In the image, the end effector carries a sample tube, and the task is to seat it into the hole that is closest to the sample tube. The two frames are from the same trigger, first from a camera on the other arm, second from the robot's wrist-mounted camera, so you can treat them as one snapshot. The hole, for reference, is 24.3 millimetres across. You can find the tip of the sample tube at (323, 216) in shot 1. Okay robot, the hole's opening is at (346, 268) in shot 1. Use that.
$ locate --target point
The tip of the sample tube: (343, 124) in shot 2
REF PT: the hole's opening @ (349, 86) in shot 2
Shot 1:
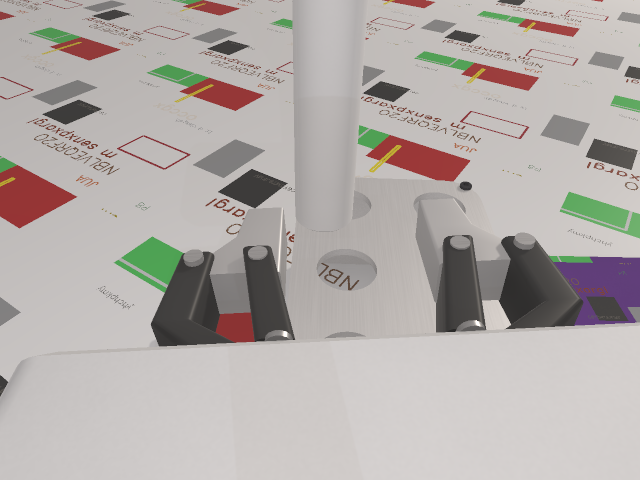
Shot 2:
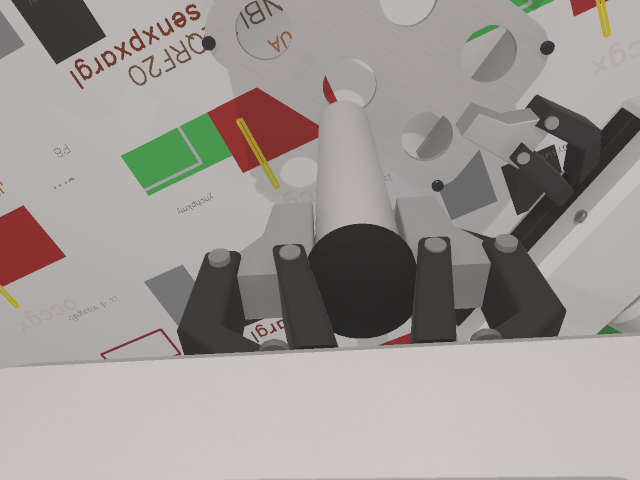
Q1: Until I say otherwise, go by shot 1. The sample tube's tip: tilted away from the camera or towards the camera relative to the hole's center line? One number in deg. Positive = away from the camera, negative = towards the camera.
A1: -2
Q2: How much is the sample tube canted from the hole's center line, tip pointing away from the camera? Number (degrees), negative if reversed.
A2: -2
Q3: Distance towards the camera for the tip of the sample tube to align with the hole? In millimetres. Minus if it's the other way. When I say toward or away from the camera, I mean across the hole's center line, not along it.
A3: -1.9
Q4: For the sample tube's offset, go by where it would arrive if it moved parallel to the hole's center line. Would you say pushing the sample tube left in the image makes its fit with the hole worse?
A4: Yes
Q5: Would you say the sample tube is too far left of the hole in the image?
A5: Yes
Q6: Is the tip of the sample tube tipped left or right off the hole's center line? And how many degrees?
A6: 0 degrees
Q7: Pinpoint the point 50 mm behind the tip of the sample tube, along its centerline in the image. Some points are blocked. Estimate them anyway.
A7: (327, 81)
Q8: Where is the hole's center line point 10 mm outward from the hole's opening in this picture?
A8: (348, 250)
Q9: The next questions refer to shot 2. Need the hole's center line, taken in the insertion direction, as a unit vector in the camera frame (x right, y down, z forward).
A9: [-0.02, -0.48, 0.87]
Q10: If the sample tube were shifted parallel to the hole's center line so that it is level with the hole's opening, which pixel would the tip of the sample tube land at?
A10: (340, 107)
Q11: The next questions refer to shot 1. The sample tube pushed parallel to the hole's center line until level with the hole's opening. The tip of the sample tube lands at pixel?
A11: (321, 270)
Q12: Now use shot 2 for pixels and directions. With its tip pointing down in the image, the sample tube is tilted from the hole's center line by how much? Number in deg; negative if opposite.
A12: 1
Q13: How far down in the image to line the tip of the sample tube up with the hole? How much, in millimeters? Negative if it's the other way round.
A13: -9.2
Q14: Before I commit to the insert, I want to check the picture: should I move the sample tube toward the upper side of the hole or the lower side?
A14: Move it toward the upper side in the picture.
